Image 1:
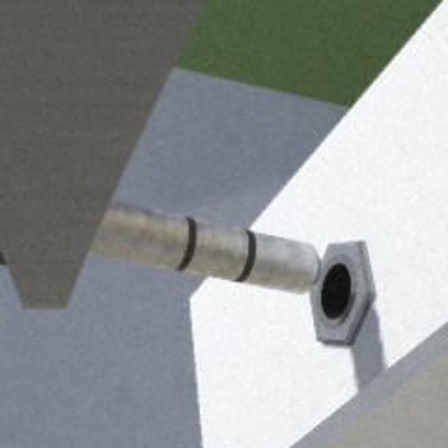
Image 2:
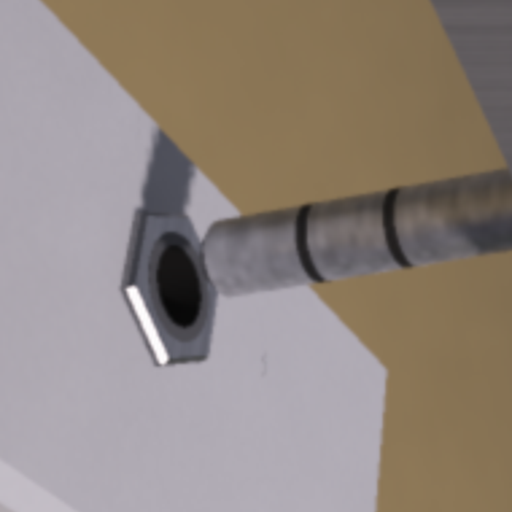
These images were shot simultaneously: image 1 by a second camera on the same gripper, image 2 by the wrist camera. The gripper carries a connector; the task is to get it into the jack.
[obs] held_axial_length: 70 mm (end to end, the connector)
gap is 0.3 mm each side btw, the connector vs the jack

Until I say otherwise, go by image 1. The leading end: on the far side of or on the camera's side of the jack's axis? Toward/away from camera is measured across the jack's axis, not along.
camera's side
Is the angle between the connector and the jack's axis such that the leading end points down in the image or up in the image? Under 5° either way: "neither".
neither
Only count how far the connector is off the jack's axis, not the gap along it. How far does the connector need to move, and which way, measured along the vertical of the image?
1.9 mm toward the bottom
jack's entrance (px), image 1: [336, 291]
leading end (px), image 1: [311, 270]
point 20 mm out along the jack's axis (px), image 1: [186, 263]
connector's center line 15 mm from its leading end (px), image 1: [197, 246]
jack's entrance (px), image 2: [179, 286]
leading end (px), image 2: [214, 260]
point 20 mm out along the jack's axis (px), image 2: [398, 245]
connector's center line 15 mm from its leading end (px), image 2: [382, 231]
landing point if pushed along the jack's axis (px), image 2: [159, 270]
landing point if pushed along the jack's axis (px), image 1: [348, 277]
